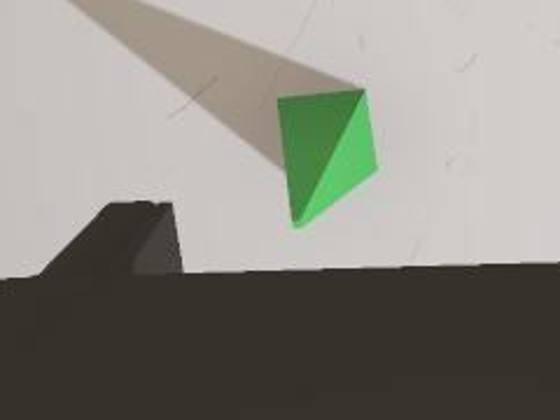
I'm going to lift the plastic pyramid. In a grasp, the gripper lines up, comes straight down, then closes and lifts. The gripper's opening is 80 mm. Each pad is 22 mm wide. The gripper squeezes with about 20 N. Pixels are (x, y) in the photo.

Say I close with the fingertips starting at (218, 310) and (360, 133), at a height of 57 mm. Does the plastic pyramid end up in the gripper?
Yes
